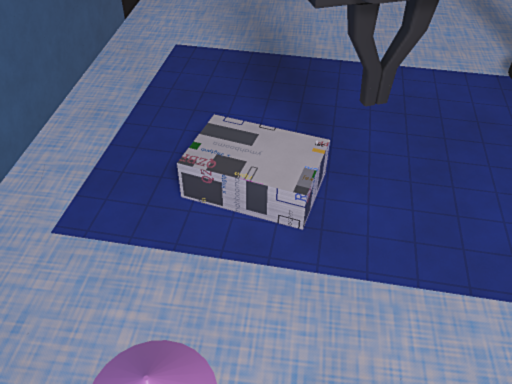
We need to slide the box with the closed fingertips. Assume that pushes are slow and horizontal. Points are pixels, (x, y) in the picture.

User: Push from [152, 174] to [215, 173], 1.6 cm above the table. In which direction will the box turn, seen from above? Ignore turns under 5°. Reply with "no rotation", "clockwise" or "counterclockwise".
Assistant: no rotation
